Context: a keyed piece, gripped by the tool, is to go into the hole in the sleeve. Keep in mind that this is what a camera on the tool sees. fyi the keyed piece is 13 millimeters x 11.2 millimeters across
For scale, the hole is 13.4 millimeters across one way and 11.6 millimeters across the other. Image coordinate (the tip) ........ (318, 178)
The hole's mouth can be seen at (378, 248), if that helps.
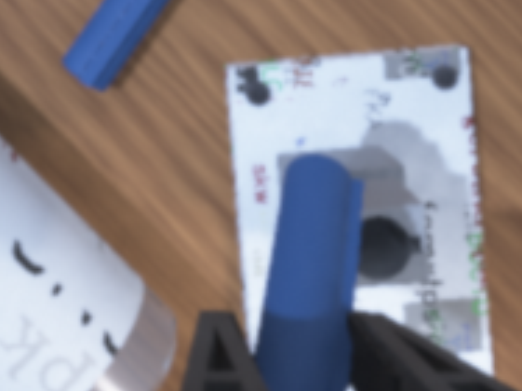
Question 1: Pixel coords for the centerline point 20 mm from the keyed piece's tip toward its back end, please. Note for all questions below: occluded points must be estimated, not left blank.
(306, 265)
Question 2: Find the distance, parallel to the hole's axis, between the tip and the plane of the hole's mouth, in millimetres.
10.0 mm
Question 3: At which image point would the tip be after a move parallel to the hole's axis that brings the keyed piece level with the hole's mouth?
(304, 162)
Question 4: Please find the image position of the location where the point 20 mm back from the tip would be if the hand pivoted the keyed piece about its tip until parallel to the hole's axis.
(350, 216)
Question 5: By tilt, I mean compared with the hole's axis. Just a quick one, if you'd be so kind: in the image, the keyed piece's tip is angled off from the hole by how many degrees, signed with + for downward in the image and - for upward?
-24°
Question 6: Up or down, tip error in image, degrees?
Up 24°
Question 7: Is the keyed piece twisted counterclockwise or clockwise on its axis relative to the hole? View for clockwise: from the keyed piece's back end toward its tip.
clockwise
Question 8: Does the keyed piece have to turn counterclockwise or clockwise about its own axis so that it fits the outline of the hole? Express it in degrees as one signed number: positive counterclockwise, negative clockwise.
5
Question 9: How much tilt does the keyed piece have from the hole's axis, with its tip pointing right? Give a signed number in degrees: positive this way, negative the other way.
17
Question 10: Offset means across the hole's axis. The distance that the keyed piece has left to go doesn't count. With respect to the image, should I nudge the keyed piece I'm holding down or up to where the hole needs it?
down
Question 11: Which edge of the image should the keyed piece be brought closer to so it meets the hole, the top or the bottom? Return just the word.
bottom
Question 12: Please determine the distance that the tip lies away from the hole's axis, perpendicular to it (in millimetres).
20.2
